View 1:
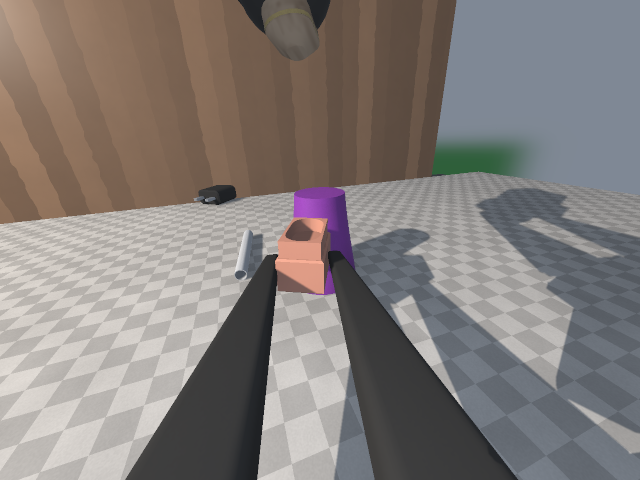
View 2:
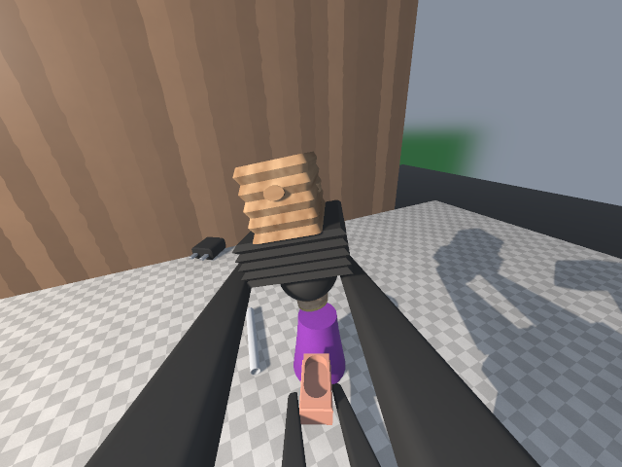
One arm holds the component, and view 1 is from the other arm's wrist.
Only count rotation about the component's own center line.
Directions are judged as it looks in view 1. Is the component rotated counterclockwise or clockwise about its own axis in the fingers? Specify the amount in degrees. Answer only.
counterclockwise, 9°
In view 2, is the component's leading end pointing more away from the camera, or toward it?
away
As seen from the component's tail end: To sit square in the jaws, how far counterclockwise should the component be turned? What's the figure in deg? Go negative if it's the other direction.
9
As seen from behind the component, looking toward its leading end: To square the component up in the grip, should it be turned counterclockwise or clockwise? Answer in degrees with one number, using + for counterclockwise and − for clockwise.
9
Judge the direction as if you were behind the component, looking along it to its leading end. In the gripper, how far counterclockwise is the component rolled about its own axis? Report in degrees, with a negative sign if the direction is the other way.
-9
